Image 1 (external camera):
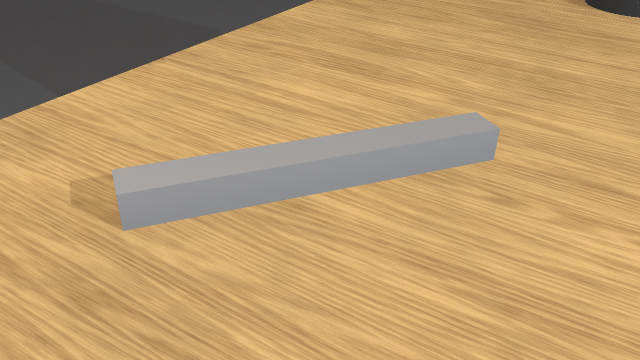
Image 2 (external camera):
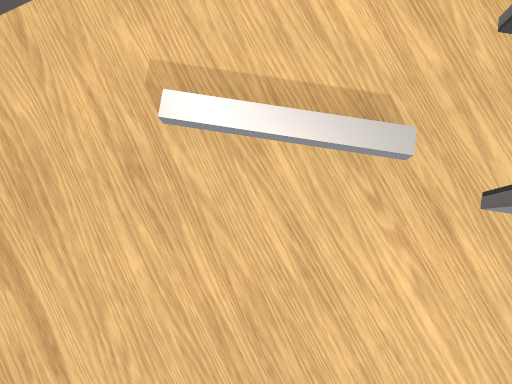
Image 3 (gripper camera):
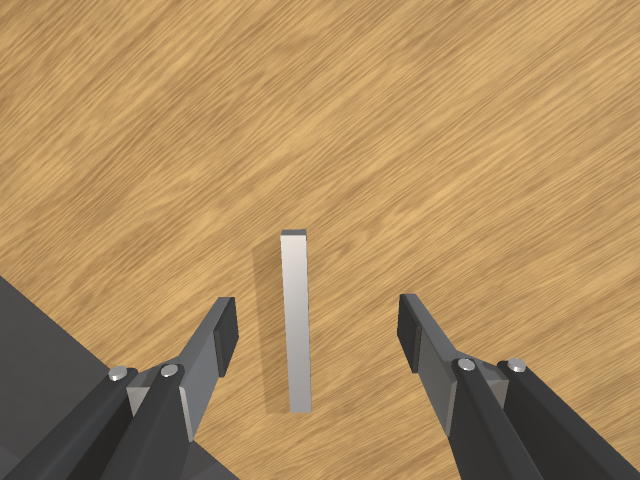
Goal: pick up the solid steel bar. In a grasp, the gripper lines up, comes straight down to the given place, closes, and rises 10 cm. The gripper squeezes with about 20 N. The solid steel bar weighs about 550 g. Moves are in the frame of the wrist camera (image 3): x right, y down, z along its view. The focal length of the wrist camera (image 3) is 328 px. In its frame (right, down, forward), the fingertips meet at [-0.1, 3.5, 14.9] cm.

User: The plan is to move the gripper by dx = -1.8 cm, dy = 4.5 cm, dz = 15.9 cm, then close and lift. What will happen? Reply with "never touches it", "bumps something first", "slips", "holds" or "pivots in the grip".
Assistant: holds

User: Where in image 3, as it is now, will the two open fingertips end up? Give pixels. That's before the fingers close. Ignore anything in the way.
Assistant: [260, 325] and [338, 324]

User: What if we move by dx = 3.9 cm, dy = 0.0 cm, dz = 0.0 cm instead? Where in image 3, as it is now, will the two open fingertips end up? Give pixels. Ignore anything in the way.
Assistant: [323, 317] and [484, 314]

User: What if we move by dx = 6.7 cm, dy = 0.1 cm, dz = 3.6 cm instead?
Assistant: [372, 304] and [501, 301]

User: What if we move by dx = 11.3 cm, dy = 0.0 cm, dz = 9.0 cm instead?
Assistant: [424, 288] and [524, 286]

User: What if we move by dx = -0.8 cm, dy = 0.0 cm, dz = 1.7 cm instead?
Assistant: [230, 310] and [374, 307]
